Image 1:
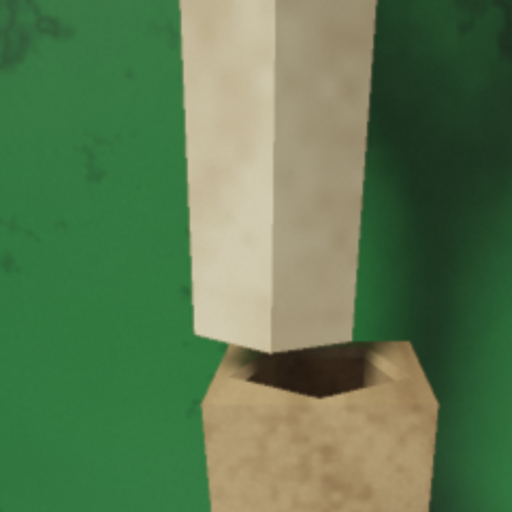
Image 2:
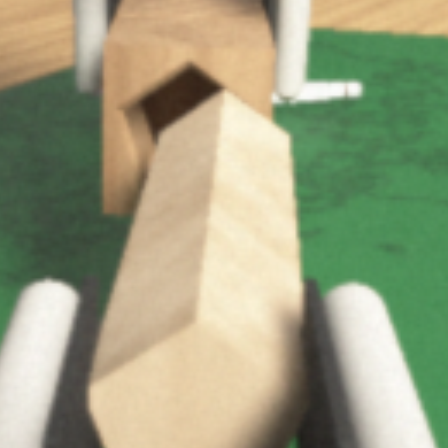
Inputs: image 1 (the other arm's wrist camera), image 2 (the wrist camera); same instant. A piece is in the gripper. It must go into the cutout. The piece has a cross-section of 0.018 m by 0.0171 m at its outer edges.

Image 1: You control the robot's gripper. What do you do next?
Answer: Swing the piece's rear end 3° left, pivoting on its tip. Move the piece 5 mm right and 2 mm closer to the camera. Then push it straight in.
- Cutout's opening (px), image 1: [320, 368]
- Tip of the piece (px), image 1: [274, 331]
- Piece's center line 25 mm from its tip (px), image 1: [278, 79]
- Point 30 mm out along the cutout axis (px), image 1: [320, 65]
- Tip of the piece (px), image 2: [224, 154]
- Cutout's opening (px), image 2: [186, 134]
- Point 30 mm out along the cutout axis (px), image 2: [183, 207]
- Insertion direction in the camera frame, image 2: [0.03, -0.38, 0.92]
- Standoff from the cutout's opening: 4 mm
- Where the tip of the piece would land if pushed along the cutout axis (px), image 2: [223, 145]
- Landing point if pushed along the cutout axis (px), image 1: [275, 364]
